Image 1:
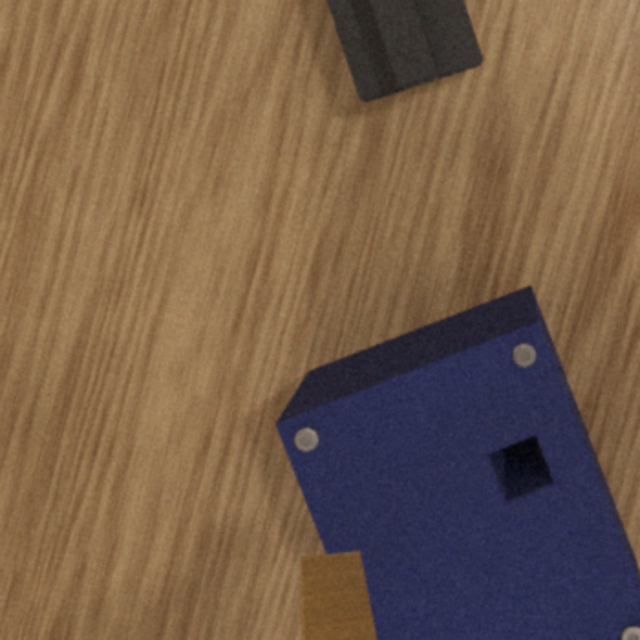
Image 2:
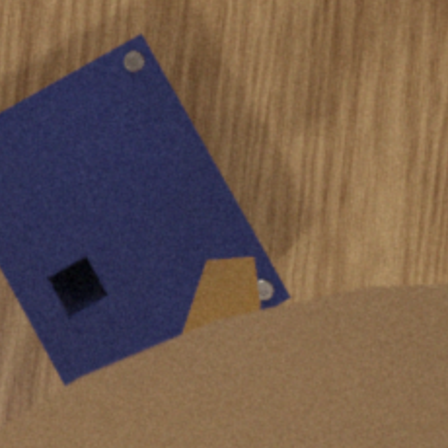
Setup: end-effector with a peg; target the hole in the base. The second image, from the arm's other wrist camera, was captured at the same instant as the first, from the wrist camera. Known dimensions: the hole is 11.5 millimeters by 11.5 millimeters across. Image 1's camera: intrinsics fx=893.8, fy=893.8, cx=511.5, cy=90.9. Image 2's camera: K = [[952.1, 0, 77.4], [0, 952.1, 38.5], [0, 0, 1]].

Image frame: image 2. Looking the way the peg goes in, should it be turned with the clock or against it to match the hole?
Against it
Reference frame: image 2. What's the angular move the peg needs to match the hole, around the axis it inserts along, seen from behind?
22 degrees counterclockwise
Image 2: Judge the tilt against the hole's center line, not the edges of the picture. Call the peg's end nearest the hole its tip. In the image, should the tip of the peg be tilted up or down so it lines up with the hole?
down
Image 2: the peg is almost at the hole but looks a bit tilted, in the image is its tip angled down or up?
its tip is angled up.
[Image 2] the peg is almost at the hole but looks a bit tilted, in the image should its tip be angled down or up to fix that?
its tip should be angled down.
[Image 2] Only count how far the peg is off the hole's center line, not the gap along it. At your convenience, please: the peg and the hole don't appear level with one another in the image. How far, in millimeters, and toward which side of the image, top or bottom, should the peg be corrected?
Toward the bottom, 9 mm
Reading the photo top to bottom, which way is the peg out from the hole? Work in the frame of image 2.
Toward the top
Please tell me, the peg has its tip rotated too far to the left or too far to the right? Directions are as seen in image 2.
Too far to the right.
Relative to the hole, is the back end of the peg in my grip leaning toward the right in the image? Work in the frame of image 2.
No
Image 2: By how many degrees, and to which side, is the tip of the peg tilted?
12° to the right
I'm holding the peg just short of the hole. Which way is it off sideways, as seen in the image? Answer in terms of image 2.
Right.
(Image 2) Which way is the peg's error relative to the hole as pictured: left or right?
Right
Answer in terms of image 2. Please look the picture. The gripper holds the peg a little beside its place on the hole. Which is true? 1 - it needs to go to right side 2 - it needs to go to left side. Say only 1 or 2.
2
